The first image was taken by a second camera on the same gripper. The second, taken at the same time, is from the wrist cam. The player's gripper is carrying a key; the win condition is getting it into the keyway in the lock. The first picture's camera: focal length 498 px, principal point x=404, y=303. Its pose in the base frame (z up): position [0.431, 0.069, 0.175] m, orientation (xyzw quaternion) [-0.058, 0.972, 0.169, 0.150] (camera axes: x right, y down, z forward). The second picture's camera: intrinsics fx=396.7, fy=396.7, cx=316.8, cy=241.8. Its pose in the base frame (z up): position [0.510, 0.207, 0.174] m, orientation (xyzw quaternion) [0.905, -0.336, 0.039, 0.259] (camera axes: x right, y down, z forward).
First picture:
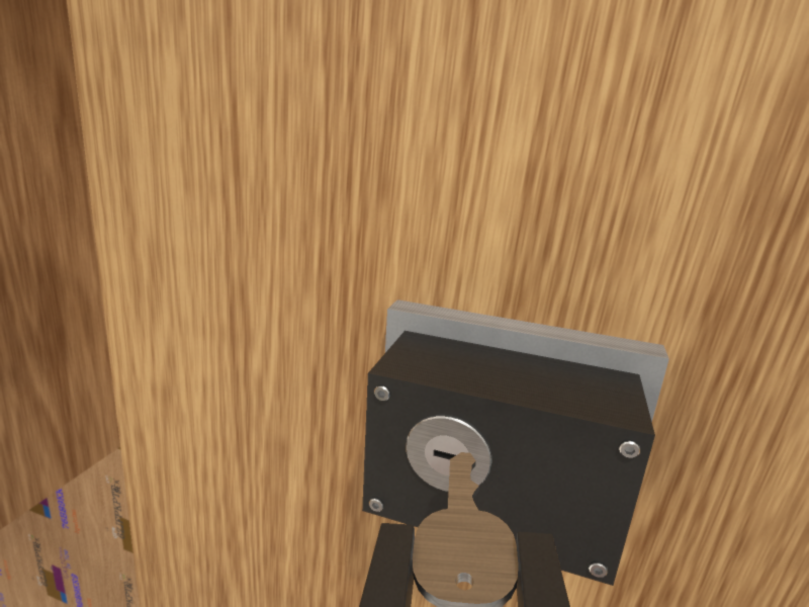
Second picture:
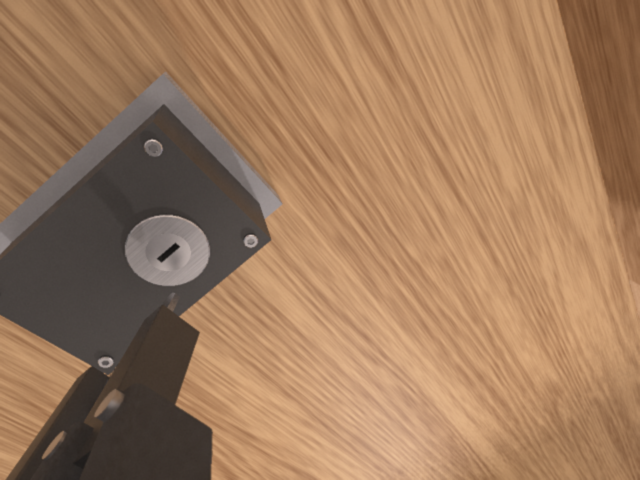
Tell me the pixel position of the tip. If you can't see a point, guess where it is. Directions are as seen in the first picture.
x=465, y=455

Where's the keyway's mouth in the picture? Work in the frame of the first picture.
x=447, y=455

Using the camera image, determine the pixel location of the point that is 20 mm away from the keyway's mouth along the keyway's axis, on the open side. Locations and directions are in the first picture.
x=430, y=497

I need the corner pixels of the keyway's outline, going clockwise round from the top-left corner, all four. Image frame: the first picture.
x=433, y=449, x=461, y=456, x=460, y=462, x=433, y=455

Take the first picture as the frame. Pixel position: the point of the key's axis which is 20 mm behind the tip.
x=465, y=513

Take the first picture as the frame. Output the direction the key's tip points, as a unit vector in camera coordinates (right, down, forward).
[0.12, -0.46, 0.88]

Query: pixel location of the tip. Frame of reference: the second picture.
x=172, y=296

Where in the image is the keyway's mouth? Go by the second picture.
x=168, y=252

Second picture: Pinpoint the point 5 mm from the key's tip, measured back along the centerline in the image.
x=167, y=305

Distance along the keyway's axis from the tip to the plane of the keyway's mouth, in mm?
10.0 mm

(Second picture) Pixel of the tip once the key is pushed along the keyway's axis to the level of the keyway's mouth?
x=174, y=281

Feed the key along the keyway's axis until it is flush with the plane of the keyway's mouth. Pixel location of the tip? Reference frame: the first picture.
x=472, y=436

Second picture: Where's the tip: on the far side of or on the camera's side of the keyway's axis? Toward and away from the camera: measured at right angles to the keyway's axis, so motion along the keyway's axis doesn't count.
Far side

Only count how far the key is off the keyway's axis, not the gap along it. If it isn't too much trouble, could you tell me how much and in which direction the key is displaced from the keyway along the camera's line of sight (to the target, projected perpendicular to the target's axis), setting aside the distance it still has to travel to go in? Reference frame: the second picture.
11.2 mm away from the camera

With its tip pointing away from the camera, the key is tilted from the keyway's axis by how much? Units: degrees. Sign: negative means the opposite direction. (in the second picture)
-5

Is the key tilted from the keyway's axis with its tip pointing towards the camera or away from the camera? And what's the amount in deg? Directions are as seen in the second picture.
5° towards

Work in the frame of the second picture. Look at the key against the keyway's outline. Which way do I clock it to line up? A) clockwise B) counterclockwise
A

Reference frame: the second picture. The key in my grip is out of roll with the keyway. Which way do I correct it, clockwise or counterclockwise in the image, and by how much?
Clockwise, by 5°.

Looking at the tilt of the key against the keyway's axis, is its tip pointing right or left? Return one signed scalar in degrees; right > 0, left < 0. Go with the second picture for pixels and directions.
+13

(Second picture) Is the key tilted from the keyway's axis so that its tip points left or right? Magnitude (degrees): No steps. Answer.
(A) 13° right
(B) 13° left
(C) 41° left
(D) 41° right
A

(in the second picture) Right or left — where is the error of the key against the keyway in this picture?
Right

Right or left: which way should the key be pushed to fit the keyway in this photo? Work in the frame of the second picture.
It should be pushed to the left.

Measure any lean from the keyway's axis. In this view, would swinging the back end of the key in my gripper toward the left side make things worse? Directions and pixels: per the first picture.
No

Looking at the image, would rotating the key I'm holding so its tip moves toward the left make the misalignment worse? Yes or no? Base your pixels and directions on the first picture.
Yes
